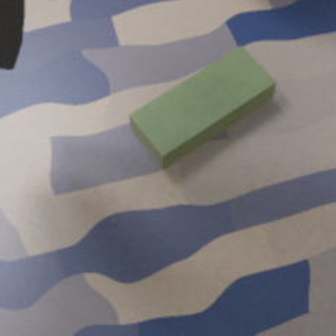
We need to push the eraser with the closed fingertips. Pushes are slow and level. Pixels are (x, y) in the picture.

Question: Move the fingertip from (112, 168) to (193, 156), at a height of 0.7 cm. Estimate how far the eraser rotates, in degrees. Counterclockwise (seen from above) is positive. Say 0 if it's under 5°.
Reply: 32
